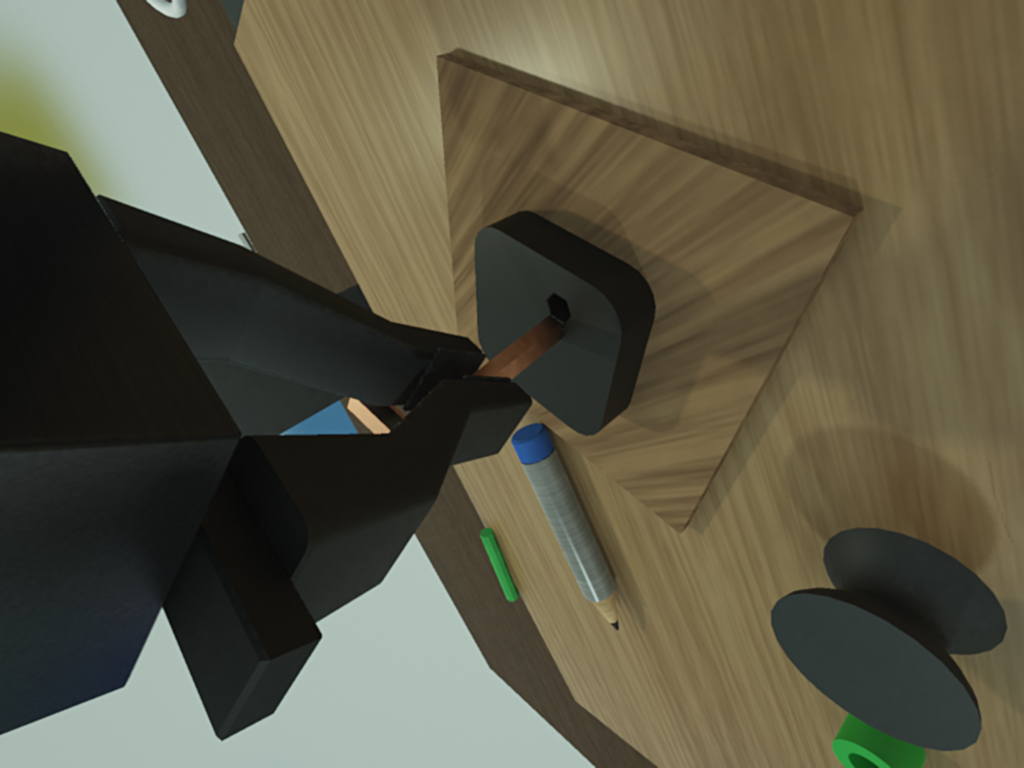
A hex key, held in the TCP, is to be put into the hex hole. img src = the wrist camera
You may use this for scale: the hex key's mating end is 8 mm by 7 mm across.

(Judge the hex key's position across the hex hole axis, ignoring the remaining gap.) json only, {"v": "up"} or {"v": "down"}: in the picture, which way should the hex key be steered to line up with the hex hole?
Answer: {"v": "up"}
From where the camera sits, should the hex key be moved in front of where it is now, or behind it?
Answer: in front
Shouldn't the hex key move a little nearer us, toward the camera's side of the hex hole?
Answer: Yes
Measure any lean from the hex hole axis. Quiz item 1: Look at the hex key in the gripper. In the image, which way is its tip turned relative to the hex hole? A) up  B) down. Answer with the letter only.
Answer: A
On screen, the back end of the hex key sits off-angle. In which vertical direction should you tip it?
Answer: Up
